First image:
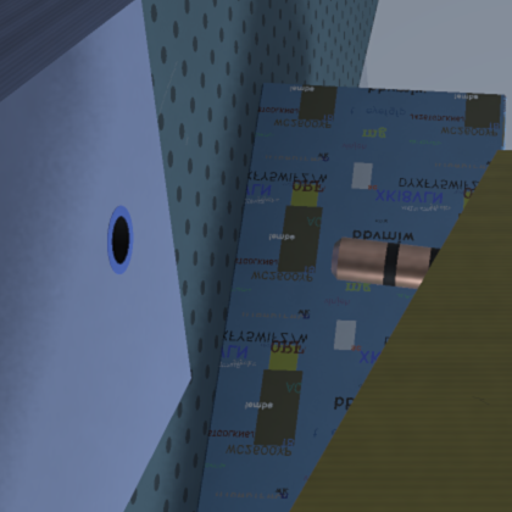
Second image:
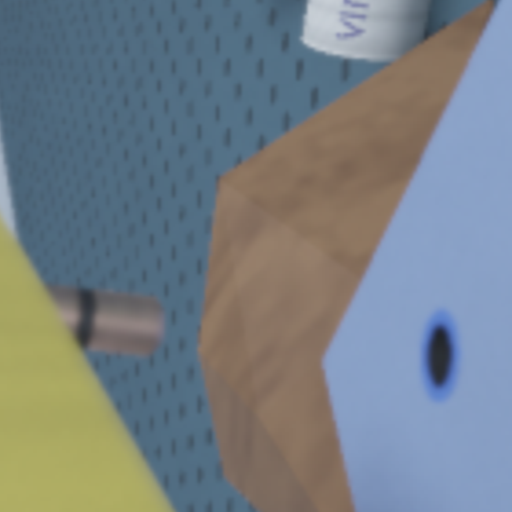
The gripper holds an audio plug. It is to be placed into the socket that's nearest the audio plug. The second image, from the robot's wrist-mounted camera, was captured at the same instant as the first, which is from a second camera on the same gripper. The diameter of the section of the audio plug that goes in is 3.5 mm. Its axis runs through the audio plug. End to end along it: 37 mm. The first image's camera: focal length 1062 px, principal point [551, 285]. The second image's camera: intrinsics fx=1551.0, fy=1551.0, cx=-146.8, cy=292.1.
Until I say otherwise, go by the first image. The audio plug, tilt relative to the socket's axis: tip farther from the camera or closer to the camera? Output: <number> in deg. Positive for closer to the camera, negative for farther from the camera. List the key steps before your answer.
If it were straight, the audio plug would be seen about 80° from end-on
It's seen about 84° from end-on
Its back end leans 84 - 80 = 4° farther from the camera, so its tip points closer to the camera
Answer: 4

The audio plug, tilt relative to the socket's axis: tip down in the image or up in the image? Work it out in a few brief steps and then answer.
Tip at [333, 257]
10 mm back along its center line: [456, 272]
If it were straight, that would be at [457, 262]
The difference has a component of 9.3 px down in the image
At about 12.25 px/mm, that's 9.3 / 12.25 = 0.8 mm
Its back end leans asin(0.8 / 10) = 5° that way, so its tip points up in the image
Answer: up

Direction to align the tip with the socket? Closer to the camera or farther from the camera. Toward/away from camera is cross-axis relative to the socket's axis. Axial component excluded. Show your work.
The first image: tip at [333, 257], socket at [120, 240]
The second image: tip at [158, 327], socket at [440, 355]
Let g be the gap along the axis, d the offset away from the first image's camera, and s the offset downward in the first image
s ≈ 0.7 mm
In the first image it looks 16.0 mm out along the axis: 0.94 g + 0.34 d = 16.0
In the second image it looks -1.0 mm across the axis (down is positive): -0.99 d - 0.17 s = -1.0
Solving: g = 16.7 mm, d = 0.9 mm
Answer: closer
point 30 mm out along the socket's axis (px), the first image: [497, 256]
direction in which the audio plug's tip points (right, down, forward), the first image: [-0.99, -0.12, -0.10]
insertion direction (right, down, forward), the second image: [1.00, 0.04, 0.04]
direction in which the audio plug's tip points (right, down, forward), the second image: [0.99, 0.12, 0.10]
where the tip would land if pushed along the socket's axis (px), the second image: [444, 339]
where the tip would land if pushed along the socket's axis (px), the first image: [123, 248]

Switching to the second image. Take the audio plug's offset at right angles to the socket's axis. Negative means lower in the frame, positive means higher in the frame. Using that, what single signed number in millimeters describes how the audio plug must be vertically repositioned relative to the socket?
-1.0 mm
